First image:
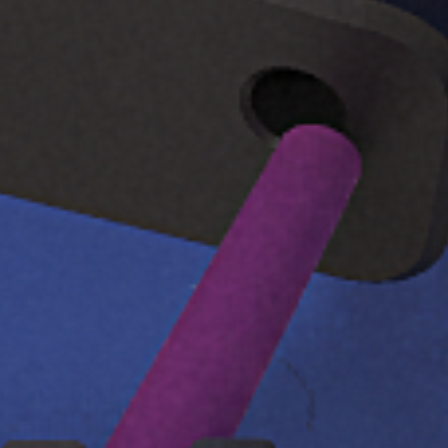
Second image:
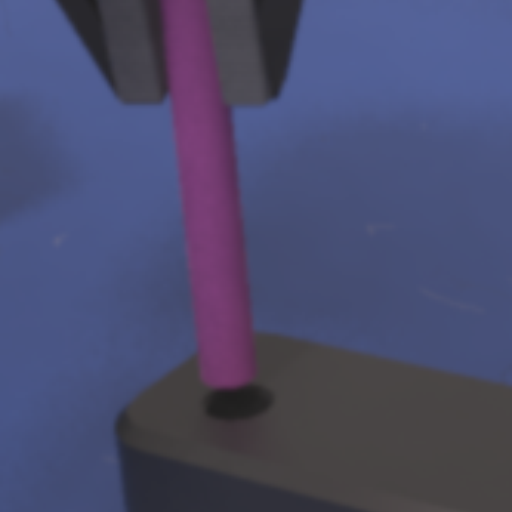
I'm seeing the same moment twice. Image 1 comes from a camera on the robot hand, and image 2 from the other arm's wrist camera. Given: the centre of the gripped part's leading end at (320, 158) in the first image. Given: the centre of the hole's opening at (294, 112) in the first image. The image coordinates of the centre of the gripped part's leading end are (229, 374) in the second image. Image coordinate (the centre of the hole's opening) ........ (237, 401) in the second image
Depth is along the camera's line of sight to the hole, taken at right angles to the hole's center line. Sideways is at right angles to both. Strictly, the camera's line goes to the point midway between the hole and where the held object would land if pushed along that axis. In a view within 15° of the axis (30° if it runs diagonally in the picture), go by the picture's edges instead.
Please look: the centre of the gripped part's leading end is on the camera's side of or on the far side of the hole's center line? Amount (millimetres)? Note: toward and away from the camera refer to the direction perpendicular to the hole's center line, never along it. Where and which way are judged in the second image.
Far side, 3.5 mm
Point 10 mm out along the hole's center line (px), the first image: (249, 190)
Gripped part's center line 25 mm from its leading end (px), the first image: (200, 385)
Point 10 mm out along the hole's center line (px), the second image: (229, 319)
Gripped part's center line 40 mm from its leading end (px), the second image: (193, 26)
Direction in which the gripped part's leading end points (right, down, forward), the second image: [0.06, 0.93, 0.37]
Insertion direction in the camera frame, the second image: [0.06, 0.93, 0.37]
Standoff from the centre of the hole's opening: 1.6 mm
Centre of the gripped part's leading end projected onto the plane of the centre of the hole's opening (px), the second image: (230, 387)
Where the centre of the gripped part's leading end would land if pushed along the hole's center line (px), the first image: (326, 146)
